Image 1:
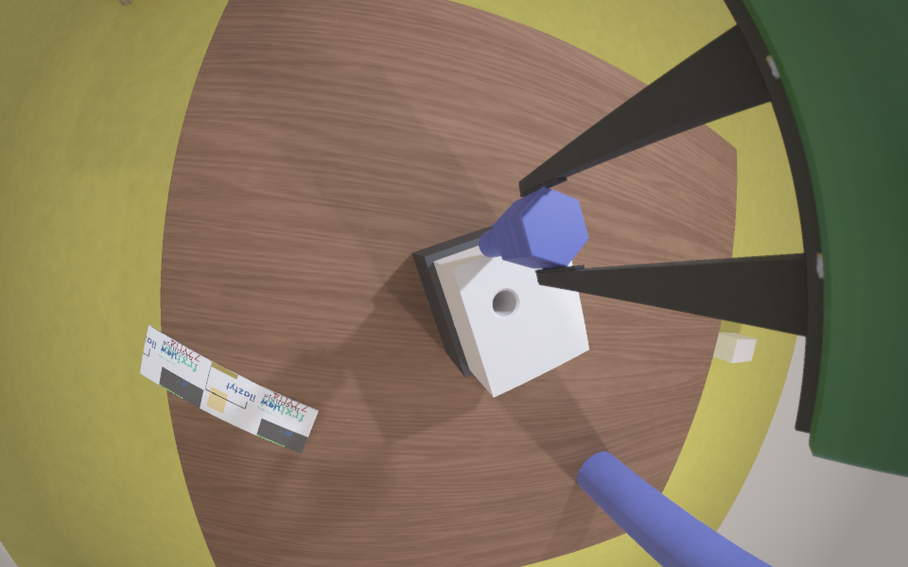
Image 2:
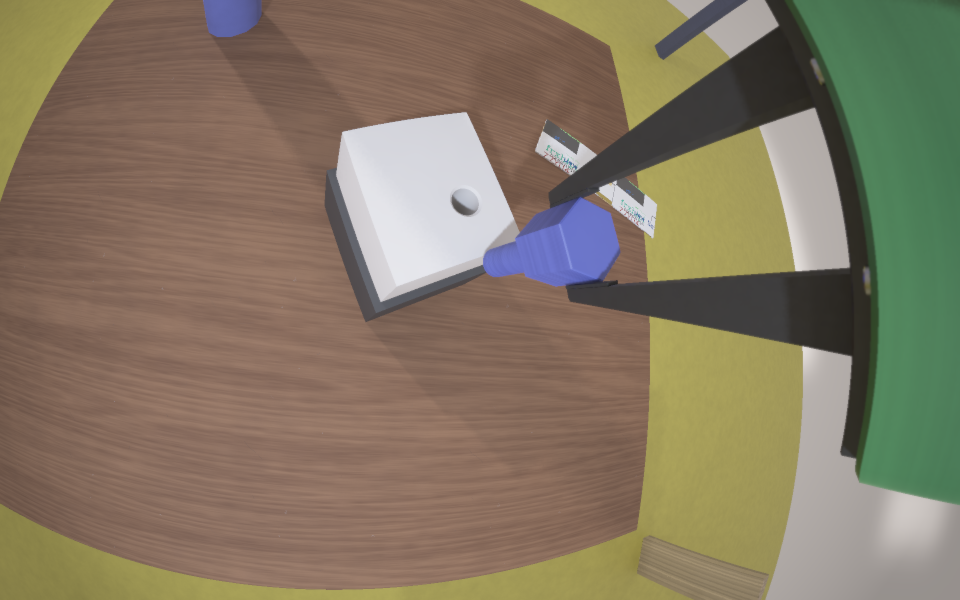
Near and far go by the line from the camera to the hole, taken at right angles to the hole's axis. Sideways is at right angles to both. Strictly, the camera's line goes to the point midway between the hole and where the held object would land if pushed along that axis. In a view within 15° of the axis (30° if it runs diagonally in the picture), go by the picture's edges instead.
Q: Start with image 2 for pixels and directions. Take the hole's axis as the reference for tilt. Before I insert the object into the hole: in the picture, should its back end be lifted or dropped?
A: Lifted
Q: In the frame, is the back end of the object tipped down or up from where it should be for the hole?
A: down
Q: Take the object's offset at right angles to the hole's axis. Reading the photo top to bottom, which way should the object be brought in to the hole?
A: Toward the top
